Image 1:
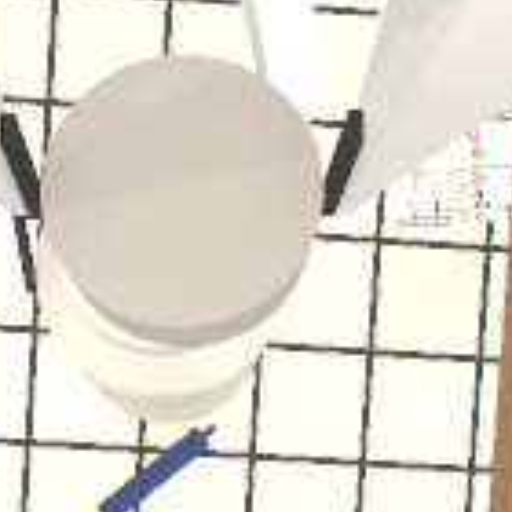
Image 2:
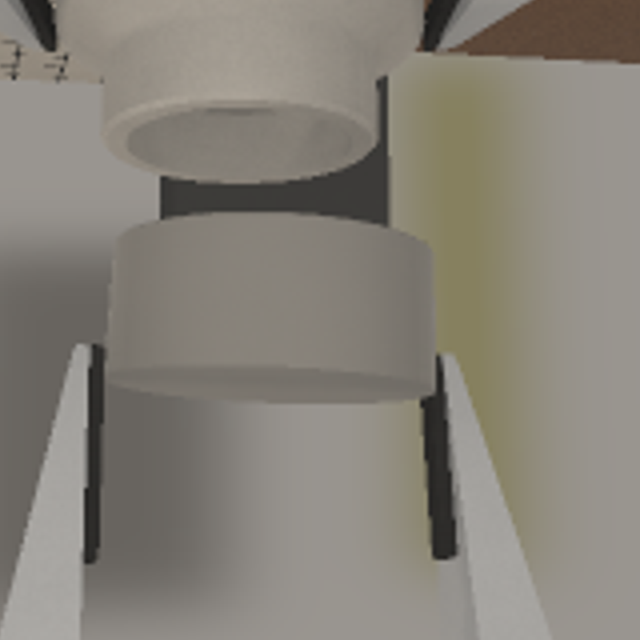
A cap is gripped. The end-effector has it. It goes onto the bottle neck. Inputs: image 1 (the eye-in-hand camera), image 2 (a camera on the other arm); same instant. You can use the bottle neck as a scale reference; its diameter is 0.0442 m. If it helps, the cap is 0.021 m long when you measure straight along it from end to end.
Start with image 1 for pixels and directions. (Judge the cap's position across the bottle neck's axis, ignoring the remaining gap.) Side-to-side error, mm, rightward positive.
5.5 mm
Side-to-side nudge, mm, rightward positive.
-5.5 mm
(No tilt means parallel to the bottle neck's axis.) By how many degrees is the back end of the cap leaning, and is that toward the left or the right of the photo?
2°, toward the left.
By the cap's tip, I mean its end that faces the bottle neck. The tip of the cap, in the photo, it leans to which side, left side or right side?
right
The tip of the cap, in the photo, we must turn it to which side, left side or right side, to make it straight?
left
